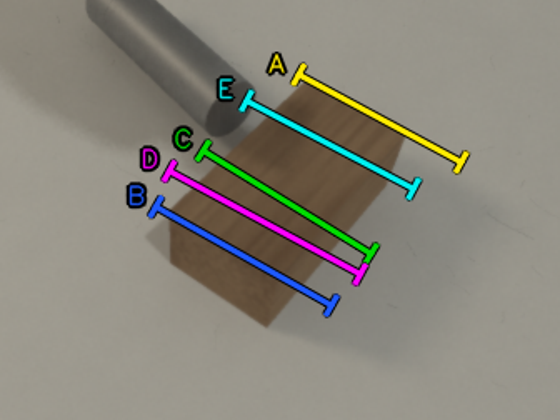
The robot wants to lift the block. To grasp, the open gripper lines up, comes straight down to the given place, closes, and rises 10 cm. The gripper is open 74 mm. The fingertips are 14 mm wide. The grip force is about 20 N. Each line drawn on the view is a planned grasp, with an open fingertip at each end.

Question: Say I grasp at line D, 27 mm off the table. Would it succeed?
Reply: Yes.
